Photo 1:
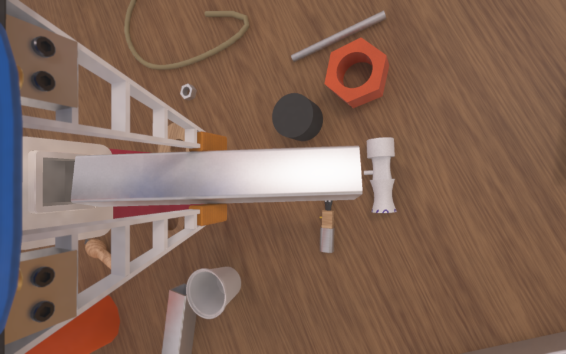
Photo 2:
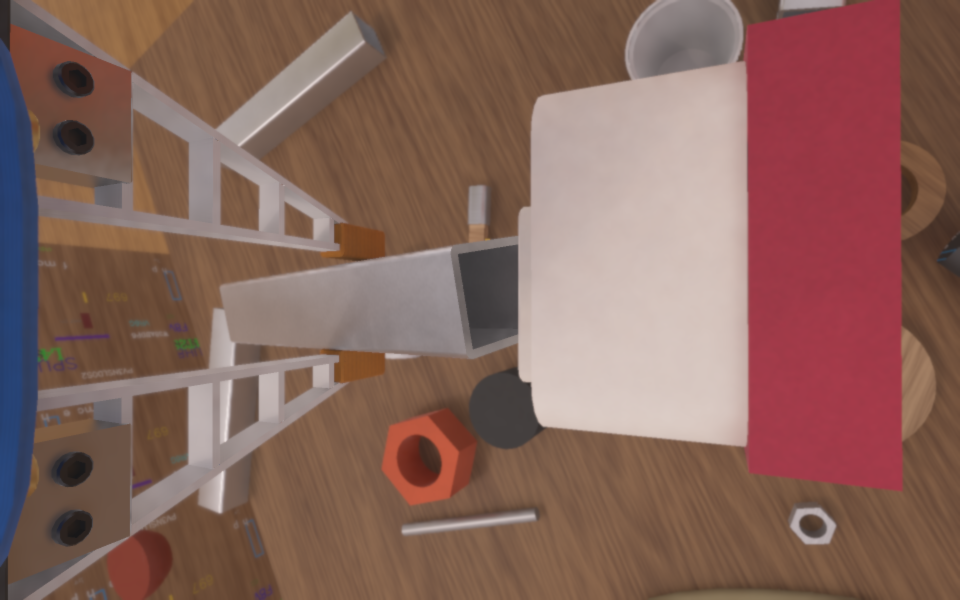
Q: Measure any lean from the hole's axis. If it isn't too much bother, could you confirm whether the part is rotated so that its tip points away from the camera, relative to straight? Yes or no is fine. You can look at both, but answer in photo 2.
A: No

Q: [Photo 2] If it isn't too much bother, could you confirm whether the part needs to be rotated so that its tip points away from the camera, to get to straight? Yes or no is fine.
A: Yes

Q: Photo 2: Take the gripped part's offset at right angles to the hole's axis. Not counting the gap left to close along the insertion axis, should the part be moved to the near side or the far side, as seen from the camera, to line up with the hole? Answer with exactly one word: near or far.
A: near

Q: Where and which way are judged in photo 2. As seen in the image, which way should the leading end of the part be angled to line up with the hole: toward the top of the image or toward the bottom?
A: bottom
